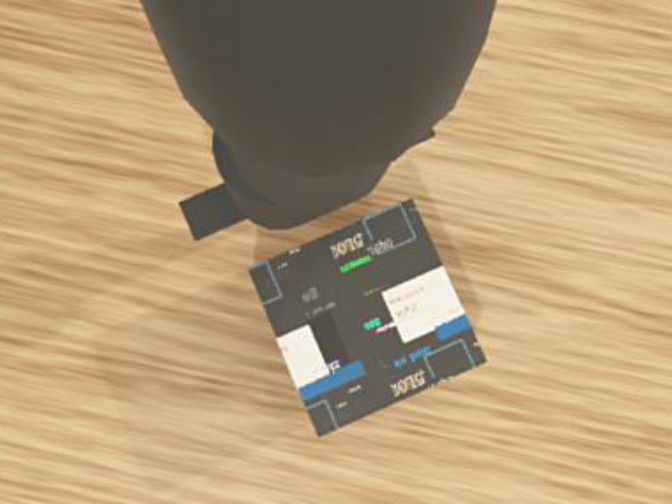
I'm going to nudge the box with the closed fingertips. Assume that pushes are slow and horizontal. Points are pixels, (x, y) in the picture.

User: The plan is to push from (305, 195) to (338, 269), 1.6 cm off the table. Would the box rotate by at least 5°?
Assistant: No.
